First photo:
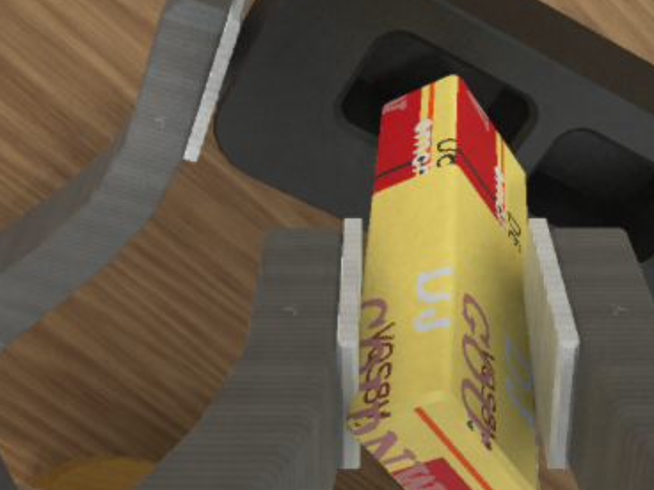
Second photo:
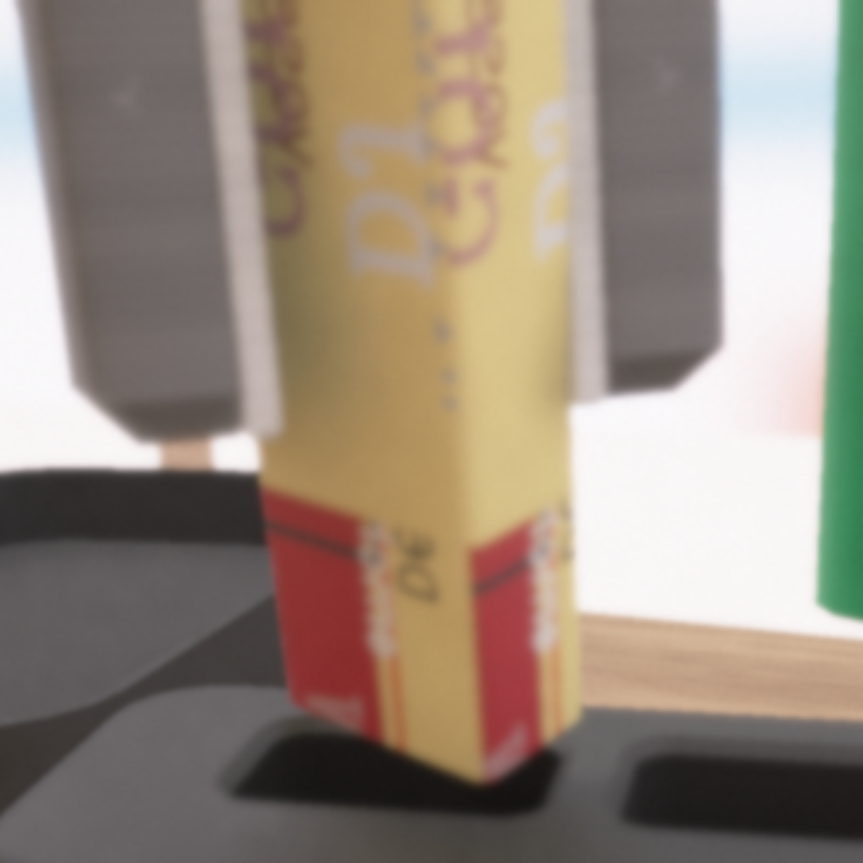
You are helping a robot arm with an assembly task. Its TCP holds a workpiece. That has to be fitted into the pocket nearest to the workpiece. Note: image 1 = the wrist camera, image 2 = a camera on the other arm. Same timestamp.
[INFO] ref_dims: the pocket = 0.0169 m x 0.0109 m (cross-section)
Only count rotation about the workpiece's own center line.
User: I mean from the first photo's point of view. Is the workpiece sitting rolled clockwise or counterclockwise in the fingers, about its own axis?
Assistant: counterclockwise

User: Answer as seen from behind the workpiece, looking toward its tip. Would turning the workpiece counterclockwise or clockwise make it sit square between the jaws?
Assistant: clockwise

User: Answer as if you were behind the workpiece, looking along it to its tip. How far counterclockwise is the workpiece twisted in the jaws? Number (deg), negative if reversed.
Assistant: 31

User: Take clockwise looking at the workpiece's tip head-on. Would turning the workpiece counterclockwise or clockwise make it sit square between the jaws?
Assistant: counterclockwise
